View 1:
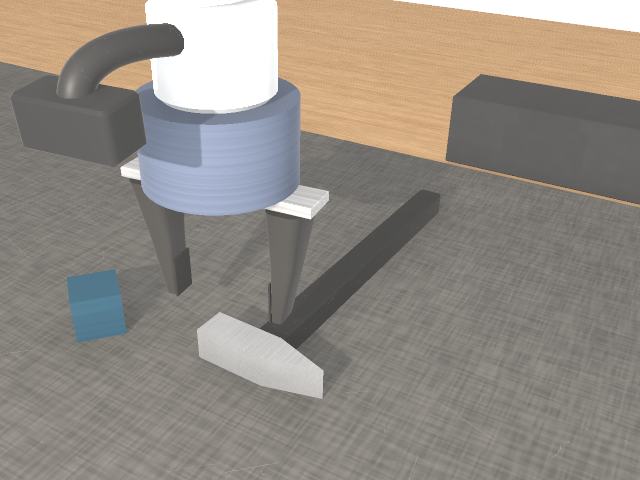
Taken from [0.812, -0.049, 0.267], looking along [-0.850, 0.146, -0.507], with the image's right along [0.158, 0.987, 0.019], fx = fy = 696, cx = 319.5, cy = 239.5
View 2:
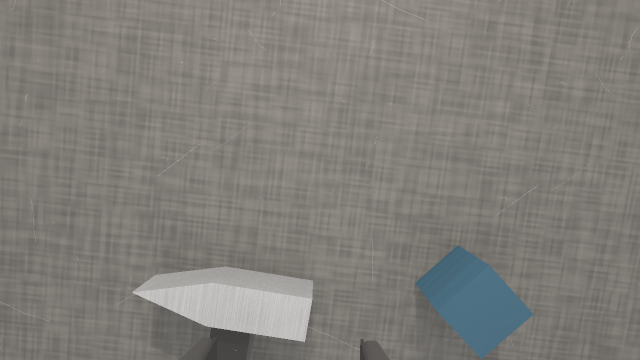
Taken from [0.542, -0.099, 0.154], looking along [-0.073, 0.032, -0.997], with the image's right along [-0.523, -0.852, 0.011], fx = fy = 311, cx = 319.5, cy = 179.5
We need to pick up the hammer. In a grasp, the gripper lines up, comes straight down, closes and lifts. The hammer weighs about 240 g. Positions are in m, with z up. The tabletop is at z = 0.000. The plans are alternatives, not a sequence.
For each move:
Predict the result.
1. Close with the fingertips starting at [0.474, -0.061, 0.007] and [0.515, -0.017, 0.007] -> A finger hits the hammer on the way in.
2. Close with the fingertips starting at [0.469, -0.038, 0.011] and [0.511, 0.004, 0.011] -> It's held firmly, and lifts cleanly.
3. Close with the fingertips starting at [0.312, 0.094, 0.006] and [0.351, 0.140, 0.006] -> It swings in the fingers, since they grip too far from its center of mass.
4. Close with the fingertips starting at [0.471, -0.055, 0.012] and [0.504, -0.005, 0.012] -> It's held firmly, and lifts cleanly.
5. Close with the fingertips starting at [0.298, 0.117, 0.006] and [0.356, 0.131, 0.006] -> It swings in the fingers, since they grip too far from its center of mass.
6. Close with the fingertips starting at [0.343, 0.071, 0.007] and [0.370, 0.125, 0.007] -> It swings in the fingers, since they grip too far from its center of mass.
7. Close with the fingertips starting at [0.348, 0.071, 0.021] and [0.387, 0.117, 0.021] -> The fingers miss it, and close on air.
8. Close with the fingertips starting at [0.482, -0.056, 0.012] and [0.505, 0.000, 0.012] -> A finger hits the hammer on the way in.
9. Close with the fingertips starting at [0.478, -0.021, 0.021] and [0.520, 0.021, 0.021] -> The fingers miss it, and close on air.
